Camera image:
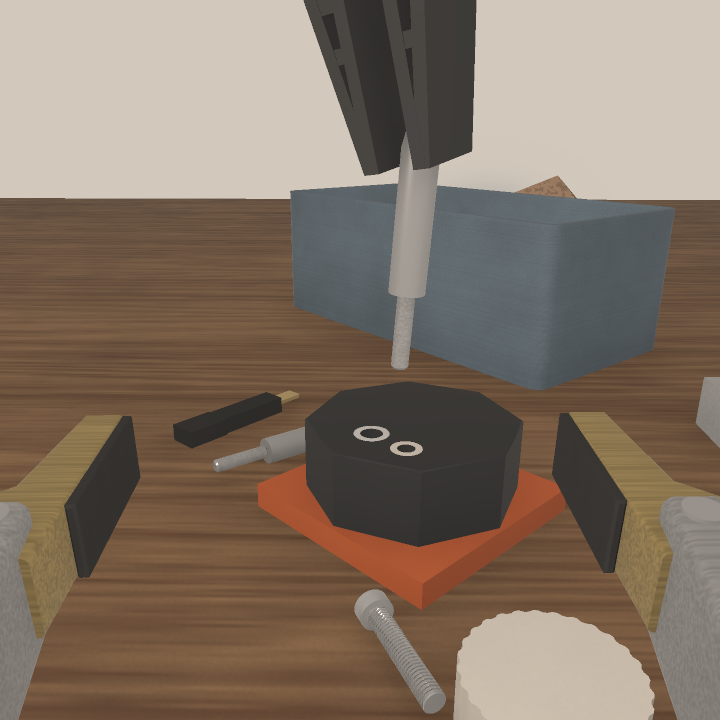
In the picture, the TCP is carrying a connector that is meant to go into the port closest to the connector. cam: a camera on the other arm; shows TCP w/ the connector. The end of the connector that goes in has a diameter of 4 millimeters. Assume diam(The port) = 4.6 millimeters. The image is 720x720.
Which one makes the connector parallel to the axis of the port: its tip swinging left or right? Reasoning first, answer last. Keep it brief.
Tip at (399, 367)
30 mm back along its center line: (412, 239)
If it were straight, that would be at (402, 238)
The difference has a component of 9.6 px right
At about 4.61 px/mm, that's 9.6 / 4.61 = 2.1 mm
Its back end leans asin(2.1 / 30) = 4° that way, so its tip points left
Answer: right

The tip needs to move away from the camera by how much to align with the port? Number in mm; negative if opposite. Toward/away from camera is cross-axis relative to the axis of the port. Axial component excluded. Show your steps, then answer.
Tip at (399, 367), port at (406, 448)
Gap along the axis ≈ 22.3 mm
Pushed straight in, it lands at (397, 454)
Its miss has a component of 5.7 px toward the camera
Scale that way ≈ 1.82 px/mm
Offset = 5.7 / 1.82 = 3.1 mm
Answer: 3.1

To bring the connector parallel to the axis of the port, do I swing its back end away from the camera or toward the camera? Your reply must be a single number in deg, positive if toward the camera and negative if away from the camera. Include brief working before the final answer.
If it were straight, the connector would be seen about 70° from end-on
It's seen about 69° from end-on
Its back end leans 70 - 69 = 1° toward the camera, so its tip points away from the camera
Answer: -1
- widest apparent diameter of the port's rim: 19 px
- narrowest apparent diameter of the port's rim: 8 px
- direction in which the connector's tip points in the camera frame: [-0.07, 0.93, 0.36]
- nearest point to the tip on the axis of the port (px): (408, 363)
